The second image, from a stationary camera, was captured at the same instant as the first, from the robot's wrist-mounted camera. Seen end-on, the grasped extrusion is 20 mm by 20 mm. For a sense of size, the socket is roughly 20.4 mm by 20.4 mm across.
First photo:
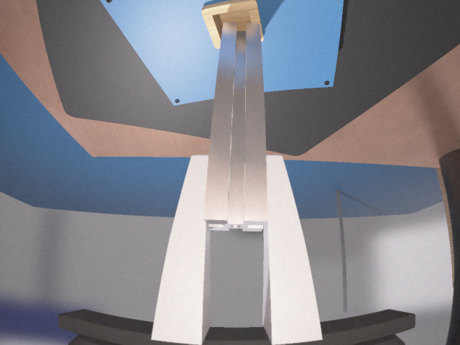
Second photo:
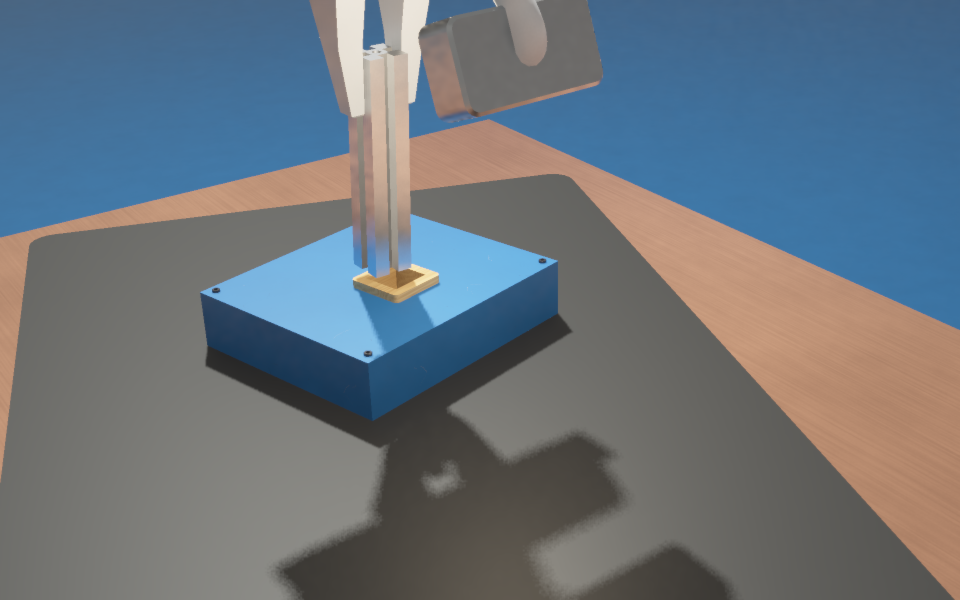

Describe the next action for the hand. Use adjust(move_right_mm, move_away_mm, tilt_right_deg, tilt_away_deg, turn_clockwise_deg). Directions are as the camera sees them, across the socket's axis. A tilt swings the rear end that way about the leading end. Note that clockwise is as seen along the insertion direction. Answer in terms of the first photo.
adjust(-4.2, -4.5, 2, 1, -12)
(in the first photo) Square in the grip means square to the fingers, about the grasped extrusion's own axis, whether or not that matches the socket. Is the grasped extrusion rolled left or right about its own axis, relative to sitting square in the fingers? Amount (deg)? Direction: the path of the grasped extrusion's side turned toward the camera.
0°
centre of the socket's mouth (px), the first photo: [233, 25]
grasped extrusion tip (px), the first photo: [241, 36]
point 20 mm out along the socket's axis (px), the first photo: [233, 46]
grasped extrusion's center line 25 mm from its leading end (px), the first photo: [240, 64]
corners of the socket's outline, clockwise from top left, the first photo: [211, 15], [248, 8], [254, 36], [221, 41]
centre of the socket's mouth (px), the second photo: [395, 276]
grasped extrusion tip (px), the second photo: [382, 265]
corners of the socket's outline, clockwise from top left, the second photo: [365, 278], [395, 264], [425, 274], [396, 289]
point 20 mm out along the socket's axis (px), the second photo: [393, 238]
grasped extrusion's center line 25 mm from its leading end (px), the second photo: [381, 217]
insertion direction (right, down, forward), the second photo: [0.03, 0.90, 0.44]
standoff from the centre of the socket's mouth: 5 mm
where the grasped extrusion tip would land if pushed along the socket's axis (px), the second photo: [383, 275]
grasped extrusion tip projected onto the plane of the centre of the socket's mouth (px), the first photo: [241, 31]
